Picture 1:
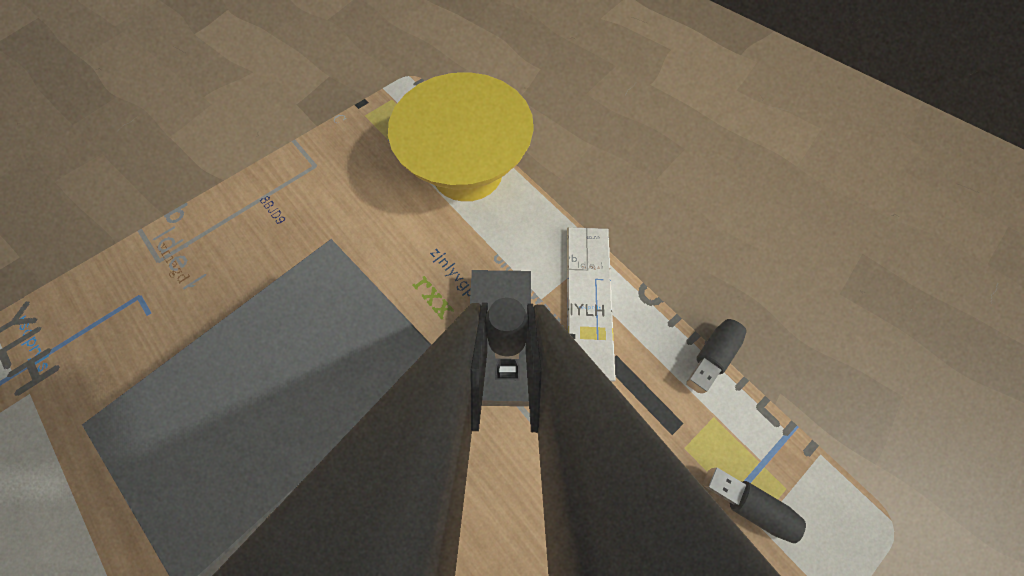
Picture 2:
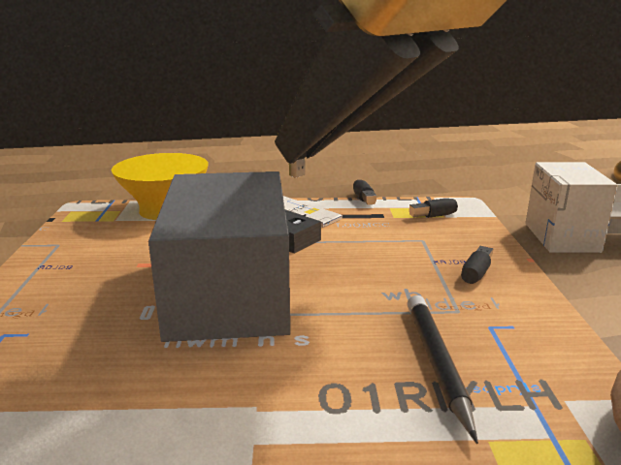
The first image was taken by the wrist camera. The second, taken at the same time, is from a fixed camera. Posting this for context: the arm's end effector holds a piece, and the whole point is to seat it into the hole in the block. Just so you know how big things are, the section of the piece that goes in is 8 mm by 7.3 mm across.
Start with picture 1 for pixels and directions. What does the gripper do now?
It's lined up and straight, so push it straight in.
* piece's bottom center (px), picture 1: (507,348)
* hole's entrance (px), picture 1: (507,368)
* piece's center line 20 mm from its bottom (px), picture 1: (507,330)
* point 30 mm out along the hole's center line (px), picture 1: (506,348)
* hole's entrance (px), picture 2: (296,220)
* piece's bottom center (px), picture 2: (296,175)
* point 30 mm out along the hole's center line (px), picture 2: (296,176)
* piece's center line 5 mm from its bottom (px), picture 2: (296,167)
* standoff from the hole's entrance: 30.7 mm
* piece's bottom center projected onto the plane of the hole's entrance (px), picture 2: (296,220)
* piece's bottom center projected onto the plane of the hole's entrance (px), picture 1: (507,368)
